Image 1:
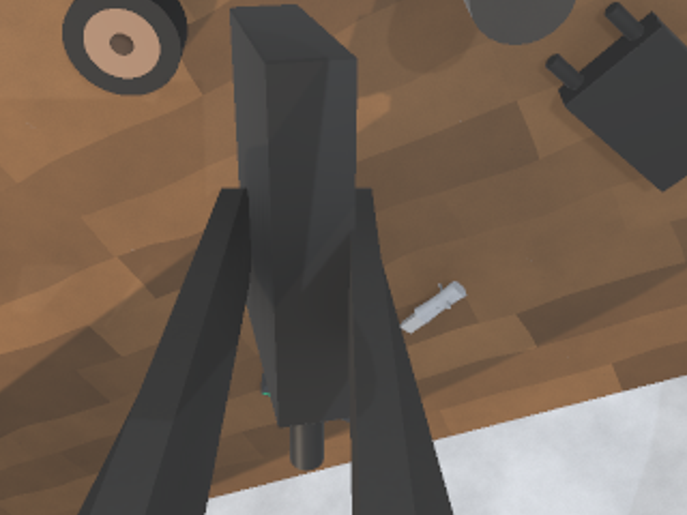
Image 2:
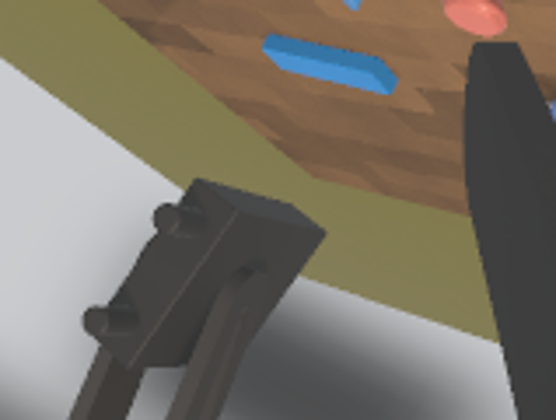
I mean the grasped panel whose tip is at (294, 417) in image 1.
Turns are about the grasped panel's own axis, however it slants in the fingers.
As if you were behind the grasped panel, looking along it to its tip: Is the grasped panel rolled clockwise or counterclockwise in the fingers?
counterclockwise
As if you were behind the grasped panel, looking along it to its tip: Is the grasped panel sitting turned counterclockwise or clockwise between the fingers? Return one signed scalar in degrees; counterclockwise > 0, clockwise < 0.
14
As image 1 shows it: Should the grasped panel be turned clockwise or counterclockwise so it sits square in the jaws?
clockwise
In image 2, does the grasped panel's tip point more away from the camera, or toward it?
toward
